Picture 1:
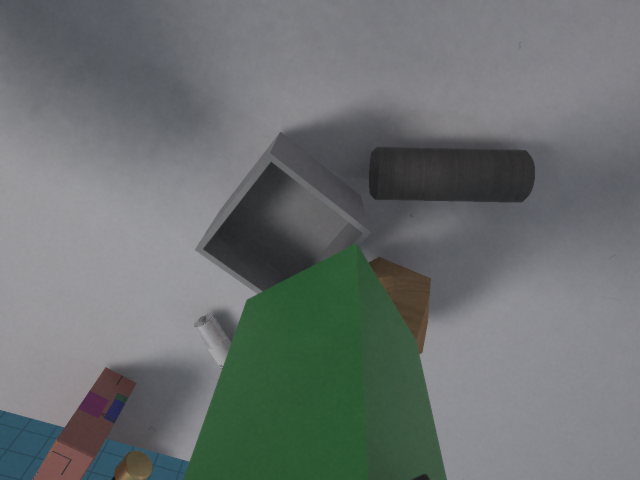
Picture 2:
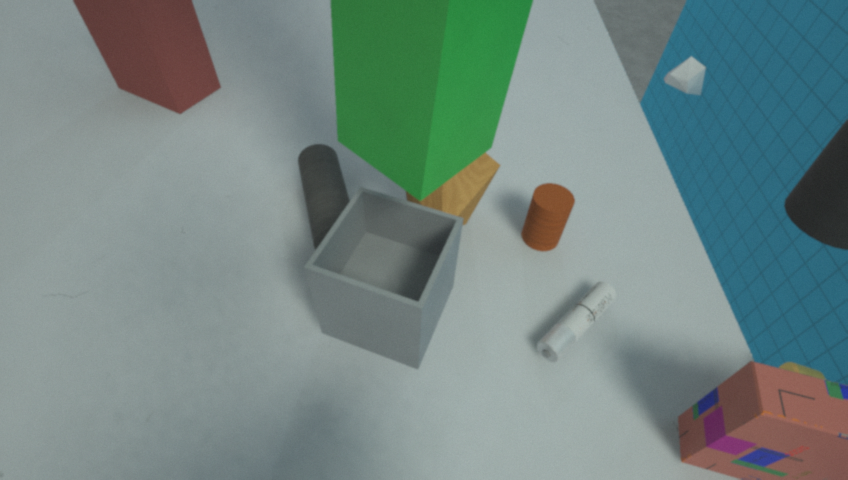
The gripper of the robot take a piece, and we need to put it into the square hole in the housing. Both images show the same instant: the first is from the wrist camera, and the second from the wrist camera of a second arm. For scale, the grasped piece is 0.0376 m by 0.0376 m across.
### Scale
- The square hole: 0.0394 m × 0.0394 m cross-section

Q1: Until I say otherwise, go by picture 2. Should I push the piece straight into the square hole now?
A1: Not yet. Tilt the piece's tail end 4° left, pivoting on its tip. Twist it 20° counterclockwise, as seen from its tail end. Shift the piece 10 mm left and 20 mm towards the camera. Then push it straight in.
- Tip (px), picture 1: (332, 320)
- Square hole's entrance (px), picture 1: (282, 241)
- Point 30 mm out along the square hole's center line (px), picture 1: (275, 278)
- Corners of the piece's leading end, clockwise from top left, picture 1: (246, 299), (356, 243), (416, 340), (311, 387)
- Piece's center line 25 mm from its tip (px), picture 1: (330, 373)
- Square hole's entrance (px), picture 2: (387, 241)
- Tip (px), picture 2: (416, 144)
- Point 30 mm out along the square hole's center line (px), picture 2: (385, 179)
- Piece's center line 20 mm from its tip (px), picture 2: (422, 94)
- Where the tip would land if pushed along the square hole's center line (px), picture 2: (414, 201)
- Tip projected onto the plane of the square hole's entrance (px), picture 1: (330, 281)
